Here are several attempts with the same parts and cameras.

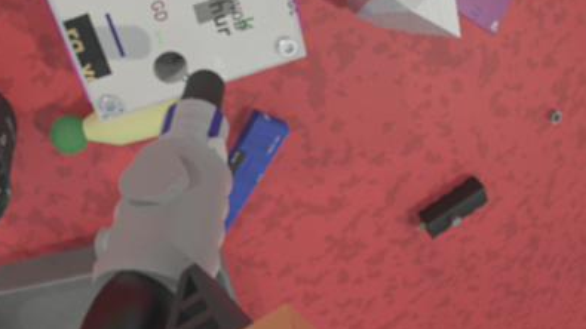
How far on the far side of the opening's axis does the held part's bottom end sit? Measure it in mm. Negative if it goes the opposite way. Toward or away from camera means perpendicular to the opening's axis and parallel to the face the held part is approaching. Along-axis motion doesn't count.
-1.3
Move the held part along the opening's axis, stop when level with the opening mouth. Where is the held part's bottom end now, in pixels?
(196, 56)

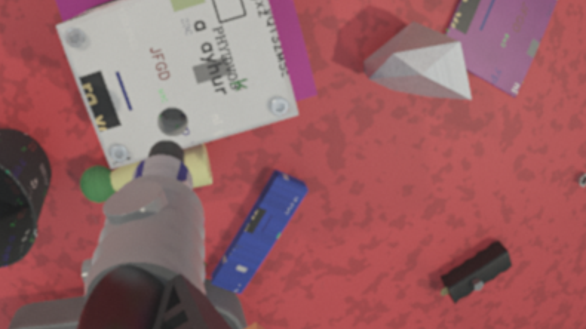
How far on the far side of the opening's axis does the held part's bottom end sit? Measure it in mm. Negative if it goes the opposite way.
0.0
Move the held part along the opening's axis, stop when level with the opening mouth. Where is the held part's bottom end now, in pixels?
(172, 122)

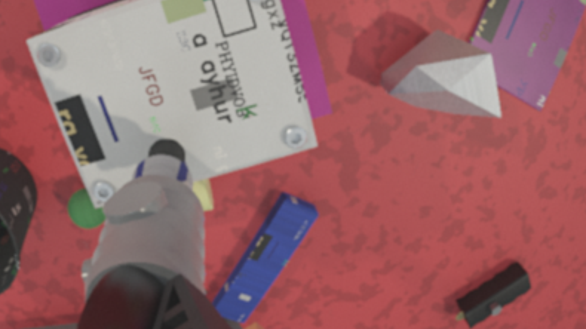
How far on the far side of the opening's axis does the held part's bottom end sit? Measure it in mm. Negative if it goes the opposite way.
0.0
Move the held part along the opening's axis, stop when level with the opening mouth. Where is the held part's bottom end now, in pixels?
(166, 155)

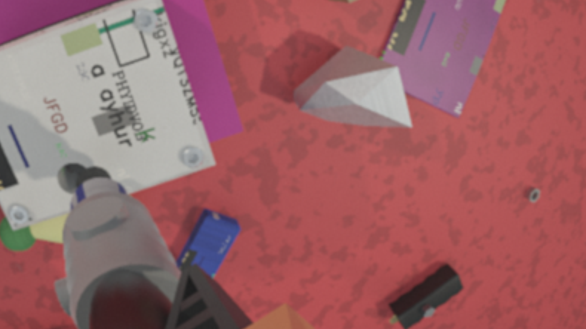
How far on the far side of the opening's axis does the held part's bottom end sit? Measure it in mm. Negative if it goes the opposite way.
-3.6
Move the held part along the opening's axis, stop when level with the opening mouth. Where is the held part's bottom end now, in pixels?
(96, 172)

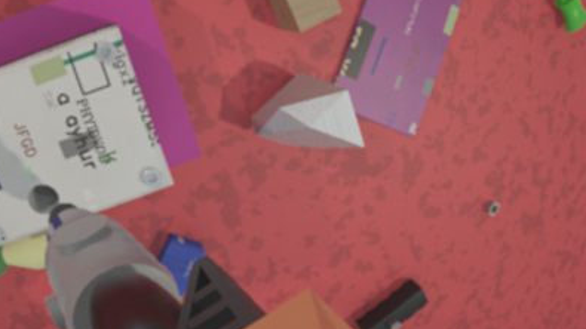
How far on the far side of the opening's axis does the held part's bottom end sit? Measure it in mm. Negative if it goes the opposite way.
-3.2
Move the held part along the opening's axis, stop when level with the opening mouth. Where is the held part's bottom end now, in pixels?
(69, 196)

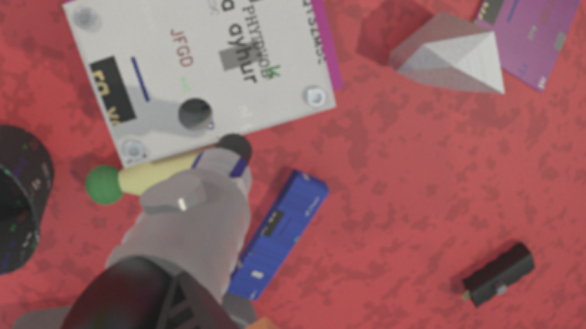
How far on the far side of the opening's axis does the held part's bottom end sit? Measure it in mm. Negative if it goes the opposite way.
6.0
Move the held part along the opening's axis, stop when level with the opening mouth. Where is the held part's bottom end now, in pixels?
(231, 132)

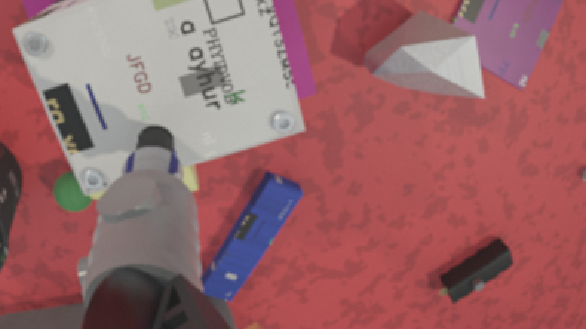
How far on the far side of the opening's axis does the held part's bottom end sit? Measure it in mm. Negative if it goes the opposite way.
0.0
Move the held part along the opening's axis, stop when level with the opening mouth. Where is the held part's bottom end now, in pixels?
(155, 142)
